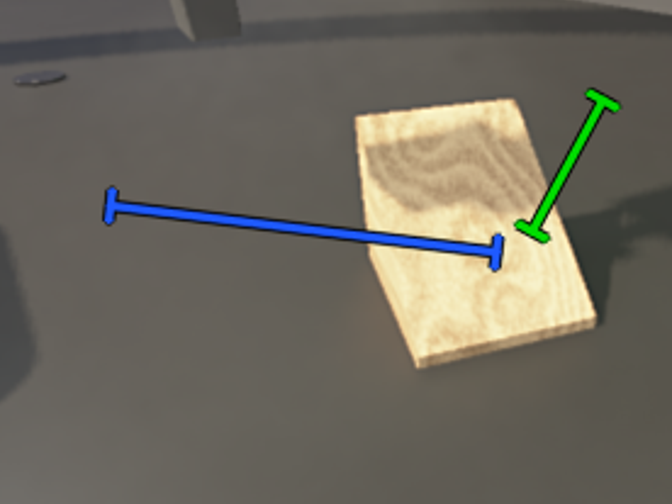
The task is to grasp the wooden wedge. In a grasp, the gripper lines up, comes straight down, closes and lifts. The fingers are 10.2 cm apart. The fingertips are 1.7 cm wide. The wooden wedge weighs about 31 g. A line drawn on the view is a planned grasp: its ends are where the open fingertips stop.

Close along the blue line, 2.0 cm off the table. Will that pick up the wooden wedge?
No.
